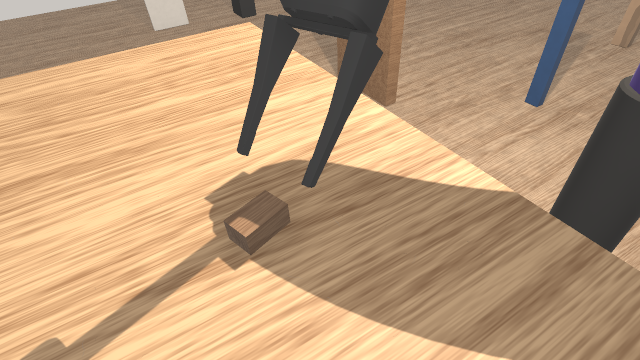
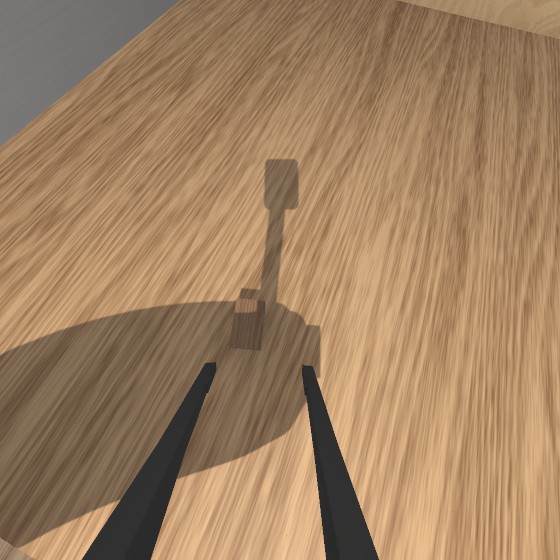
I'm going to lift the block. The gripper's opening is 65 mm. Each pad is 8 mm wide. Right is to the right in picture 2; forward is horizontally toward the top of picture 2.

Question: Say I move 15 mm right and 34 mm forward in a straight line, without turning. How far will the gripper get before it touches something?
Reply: All the way
